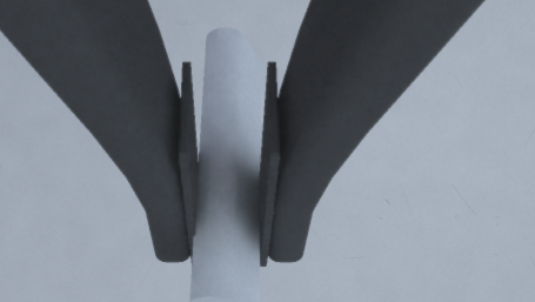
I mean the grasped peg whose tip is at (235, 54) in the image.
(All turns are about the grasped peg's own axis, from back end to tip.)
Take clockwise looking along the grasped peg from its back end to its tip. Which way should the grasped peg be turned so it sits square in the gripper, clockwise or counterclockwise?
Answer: Clockwise
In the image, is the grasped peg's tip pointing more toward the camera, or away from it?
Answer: Away
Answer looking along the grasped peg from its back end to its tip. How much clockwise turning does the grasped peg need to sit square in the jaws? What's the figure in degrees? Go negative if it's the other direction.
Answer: 24
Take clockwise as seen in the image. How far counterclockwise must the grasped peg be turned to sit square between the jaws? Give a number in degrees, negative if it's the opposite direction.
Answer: -24
